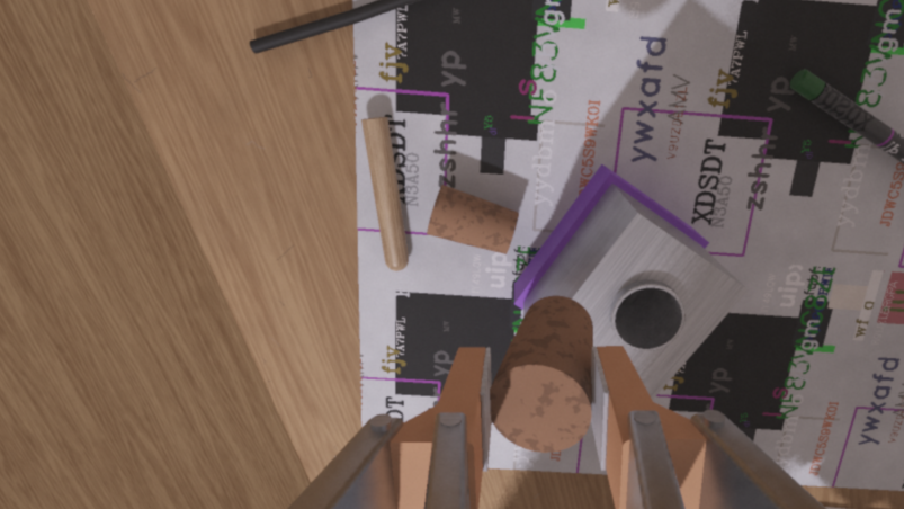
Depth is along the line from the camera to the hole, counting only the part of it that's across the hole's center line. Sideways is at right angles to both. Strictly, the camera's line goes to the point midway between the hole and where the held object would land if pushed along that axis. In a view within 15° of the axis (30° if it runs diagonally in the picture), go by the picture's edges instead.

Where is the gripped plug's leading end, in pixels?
(558, 327)

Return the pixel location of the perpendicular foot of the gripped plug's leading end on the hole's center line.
(669, 358)

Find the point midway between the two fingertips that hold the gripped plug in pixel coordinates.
(541, 381)

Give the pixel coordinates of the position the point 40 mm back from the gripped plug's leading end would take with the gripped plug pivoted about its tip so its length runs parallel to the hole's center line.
(567, 391)

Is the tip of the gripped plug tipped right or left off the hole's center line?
Right

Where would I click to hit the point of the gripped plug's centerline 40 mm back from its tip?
(541, 397)

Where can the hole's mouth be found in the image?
(648, 318)

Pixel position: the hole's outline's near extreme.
(638, 289)

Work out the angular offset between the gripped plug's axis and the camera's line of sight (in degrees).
31°

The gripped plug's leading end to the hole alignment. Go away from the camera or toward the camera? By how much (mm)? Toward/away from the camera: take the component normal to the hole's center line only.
Away, 26 mm

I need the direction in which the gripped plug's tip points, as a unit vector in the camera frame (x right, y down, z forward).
[0.18, -0.35, 0.92]

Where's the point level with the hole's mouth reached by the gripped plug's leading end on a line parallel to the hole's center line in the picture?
(552, 291)
